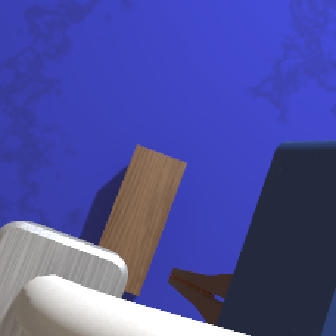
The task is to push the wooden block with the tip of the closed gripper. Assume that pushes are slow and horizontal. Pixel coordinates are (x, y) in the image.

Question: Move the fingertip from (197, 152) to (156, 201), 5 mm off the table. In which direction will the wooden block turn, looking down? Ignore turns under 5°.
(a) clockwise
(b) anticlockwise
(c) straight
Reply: c
